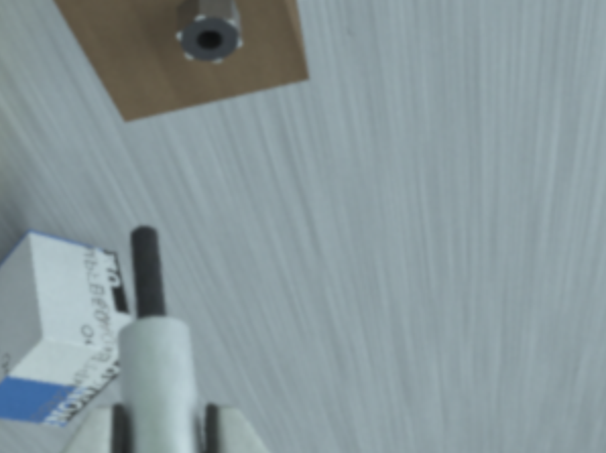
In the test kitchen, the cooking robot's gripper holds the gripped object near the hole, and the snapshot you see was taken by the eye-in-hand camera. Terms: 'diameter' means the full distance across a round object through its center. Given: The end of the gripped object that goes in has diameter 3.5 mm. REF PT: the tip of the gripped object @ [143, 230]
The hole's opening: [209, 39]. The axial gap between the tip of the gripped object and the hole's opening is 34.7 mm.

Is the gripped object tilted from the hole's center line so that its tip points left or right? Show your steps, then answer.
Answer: Tip at [143, 230]
20 mm back along its center line: [157, 385]
If it were straight, that would be at [140, 385]
The difference has a component of 17.2 px right
At about 9.2 px/mm, that's 17.2 / 9.2 = 1.9 mm
Its tail end leans asin(1.9 / 20) = 5° that way, so its tip points left
Answer: left

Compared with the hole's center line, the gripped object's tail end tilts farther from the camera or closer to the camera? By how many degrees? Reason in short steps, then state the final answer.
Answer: If it were straight, the gripped object would be seen about 56° from end-on
It's seen about 57° from end-on
Its tail end leans 57 - 56 = 1° farther from the camera, so its tip points closer to the camera
Answer: farther, 1°
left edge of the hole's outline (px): [196, 40]
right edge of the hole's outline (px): [223, 39]
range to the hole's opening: 12.7 cm
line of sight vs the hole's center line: 43°
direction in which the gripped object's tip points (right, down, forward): [-0.09, -0.75, 0.65]
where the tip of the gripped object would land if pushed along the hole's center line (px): [147, 39]
